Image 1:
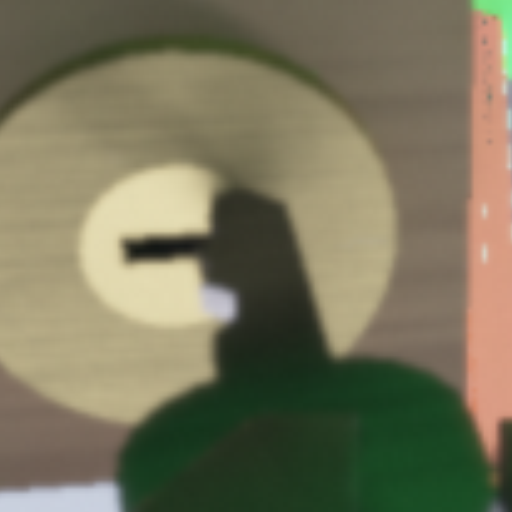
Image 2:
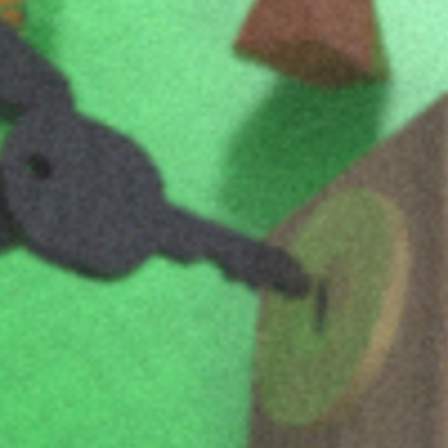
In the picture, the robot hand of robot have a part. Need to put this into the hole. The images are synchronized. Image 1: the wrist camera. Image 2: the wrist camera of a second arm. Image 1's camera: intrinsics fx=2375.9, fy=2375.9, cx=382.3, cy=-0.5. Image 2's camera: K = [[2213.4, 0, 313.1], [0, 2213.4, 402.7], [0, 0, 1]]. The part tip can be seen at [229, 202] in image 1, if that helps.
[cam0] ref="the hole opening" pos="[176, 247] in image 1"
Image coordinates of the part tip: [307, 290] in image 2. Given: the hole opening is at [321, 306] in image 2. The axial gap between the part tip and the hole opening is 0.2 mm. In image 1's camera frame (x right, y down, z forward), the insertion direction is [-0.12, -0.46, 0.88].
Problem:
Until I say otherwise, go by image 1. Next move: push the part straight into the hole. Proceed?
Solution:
Not yet. Swing the part's rear end 4.2° left, pivoting on its tip. Twist it 4.6° clockwise, as seen from its rear end. Move the part 4.1 mm left and 3.4 mm away from the camera. Then push it straight in.
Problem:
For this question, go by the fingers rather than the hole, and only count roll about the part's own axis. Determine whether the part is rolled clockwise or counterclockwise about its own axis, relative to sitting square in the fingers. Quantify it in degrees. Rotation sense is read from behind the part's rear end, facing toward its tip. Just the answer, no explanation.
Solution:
5.7° counterclockwise
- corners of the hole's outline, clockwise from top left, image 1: [119, 236], [230, 228], [231, 258], [121, 265]
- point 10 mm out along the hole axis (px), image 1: [182, 328]
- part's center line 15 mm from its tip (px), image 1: [260, 322]
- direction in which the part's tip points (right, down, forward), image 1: [-0.19, -0.45, 0.87]
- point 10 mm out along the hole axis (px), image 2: [254, 283]
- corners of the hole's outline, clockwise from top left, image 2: [318, 283], [328, 276], [325, 330], [314, 337]
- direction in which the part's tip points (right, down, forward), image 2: [0.85, 0.34, 0.41]
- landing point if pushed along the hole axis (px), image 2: [308, 290]
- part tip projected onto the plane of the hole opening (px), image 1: [229, 201]
